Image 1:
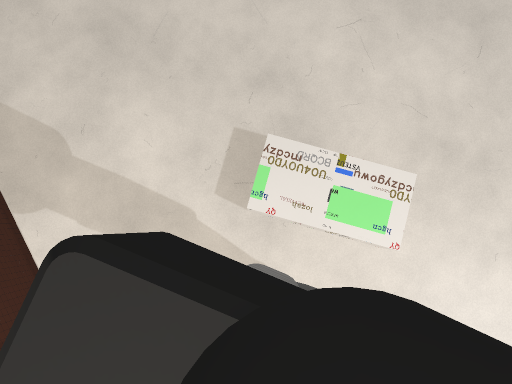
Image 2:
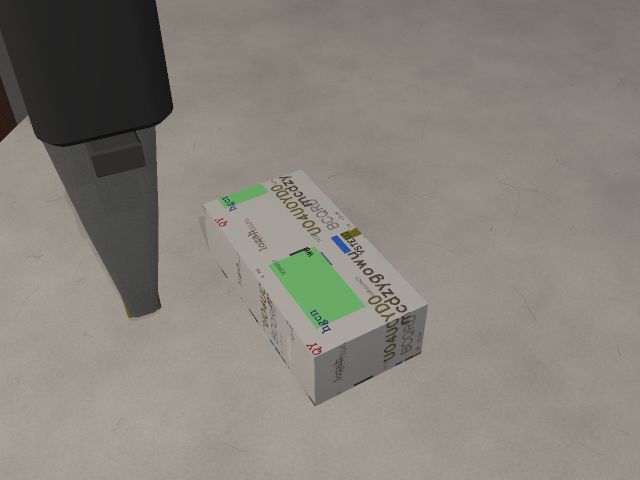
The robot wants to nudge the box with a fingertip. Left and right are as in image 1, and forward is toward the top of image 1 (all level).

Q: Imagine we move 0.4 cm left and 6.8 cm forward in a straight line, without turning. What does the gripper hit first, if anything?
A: The box
